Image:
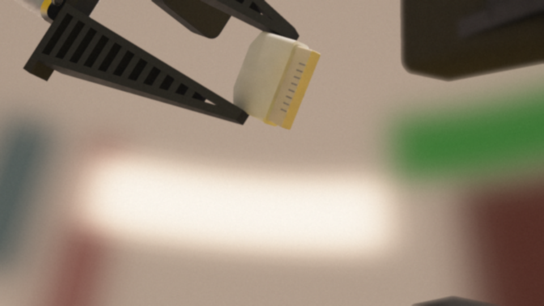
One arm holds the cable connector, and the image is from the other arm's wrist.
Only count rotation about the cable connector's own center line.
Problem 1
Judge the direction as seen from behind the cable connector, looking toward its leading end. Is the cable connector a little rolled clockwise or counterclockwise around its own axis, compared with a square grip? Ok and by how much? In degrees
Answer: 14° clockwise
